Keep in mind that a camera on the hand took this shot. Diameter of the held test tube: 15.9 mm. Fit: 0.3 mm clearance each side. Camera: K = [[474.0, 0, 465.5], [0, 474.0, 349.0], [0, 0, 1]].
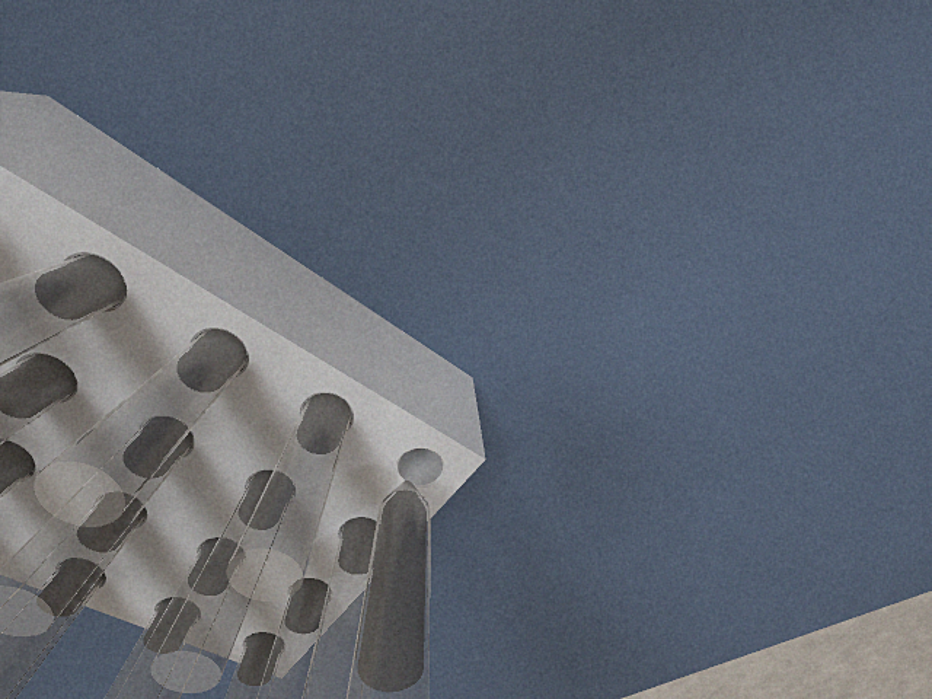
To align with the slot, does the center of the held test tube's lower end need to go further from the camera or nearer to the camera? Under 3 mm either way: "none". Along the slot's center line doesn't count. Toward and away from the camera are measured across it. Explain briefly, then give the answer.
Tip at [407, 485], slot at [420, 468]
Gap along the axis ≈ 12.1 mm
Pushed straight in, it lands at [408, 463]
Its miss has a component of 5.1 px nearer to the camera
Scale that way ≈ 2.25 px/mm
Offset = 5.1 / 2.25 = 2.3 mm
Final answer: none
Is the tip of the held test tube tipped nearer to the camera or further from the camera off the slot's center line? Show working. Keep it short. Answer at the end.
If it were straight, the held test tube would be seen about 40° from end-on
It's seen about 34° from end-on
Its rear end leans 40 - 34 = 6° nearer to the camera, so its tip points further from the camera
Final answer: Further
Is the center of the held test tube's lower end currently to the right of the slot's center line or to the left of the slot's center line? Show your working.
Tip at [407, 485], slot at [420, 468]
Gap along the axis ≈ 12.1 mm
Pushed straight in, it lands at [408, 463]
Its miss has a component of 11.7 px to the left
Scale that way ≈ 2.78 px/mm
Offset = 11.7 / 2.78 = 4.2 mm
Final answer: Left
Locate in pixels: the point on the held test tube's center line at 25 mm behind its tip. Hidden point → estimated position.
[402, 536]
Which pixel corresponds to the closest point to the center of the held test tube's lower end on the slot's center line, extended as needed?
[419, 491]
